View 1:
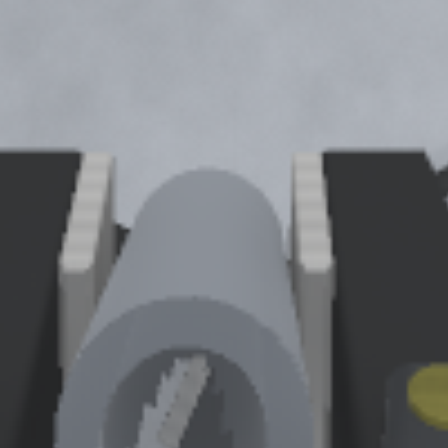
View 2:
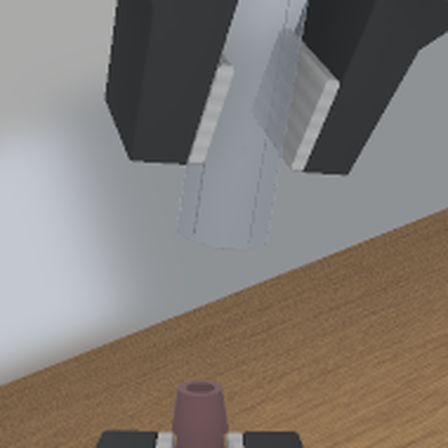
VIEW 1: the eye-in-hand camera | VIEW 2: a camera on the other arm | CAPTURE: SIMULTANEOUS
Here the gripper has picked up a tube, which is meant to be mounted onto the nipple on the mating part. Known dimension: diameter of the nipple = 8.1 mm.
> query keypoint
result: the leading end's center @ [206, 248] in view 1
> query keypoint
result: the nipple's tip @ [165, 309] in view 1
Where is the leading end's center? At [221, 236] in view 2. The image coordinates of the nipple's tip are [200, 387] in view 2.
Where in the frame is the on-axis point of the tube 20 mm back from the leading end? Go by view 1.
[200, 302]

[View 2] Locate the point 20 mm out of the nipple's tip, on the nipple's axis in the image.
[199, 247]

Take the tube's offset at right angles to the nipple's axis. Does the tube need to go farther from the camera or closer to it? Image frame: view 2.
Closer to the camera, by 8.1 mm.

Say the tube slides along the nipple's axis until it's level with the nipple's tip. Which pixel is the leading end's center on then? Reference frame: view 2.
[221, 368]

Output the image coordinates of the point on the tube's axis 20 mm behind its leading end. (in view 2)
[242, 103]

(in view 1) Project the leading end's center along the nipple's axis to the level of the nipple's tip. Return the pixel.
[227, 245]

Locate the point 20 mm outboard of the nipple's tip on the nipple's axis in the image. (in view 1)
[135, 323]

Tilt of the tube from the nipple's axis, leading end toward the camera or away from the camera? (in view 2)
away

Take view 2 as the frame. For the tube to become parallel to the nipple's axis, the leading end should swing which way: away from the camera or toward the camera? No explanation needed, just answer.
toward

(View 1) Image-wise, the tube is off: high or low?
High

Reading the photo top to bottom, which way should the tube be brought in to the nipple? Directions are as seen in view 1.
Toward the bottom
